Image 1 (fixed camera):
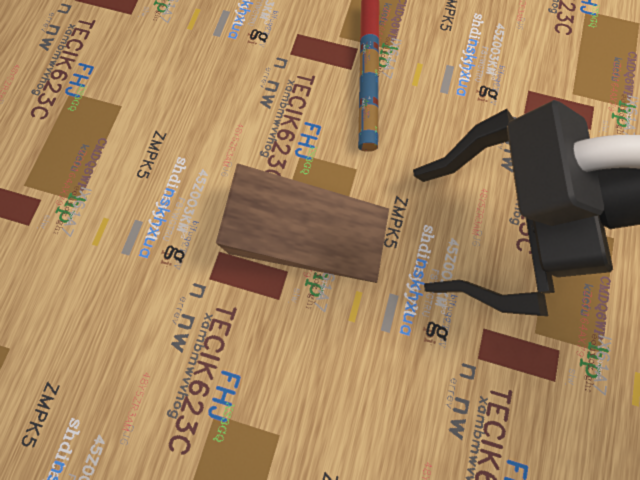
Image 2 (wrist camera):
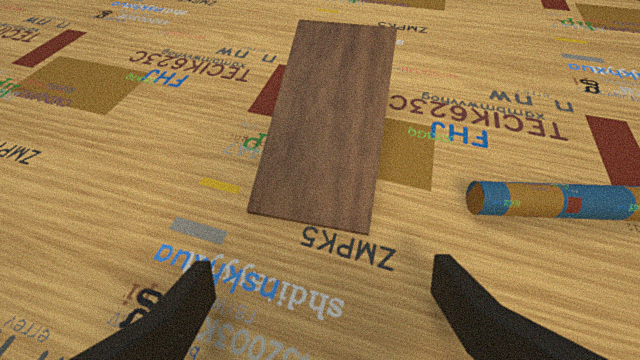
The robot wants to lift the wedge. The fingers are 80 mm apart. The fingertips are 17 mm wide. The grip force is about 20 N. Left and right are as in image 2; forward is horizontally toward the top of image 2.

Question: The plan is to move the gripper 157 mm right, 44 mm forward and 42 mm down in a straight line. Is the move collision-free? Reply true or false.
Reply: false
